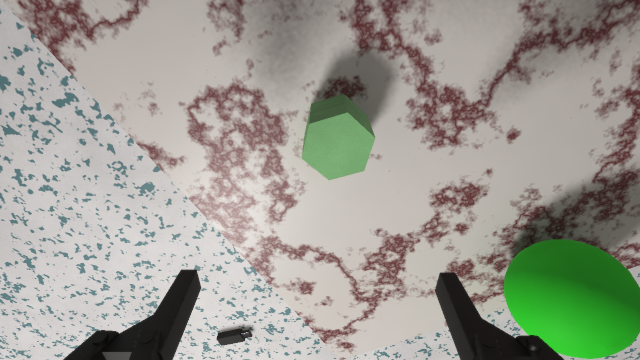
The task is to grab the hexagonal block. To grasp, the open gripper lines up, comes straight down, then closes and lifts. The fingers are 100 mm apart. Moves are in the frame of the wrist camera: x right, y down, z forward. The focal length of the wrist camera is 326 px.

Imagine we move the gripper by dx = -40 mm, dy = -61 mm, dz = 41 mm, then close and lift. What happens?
A finger hits the hexagonal block on the way in.
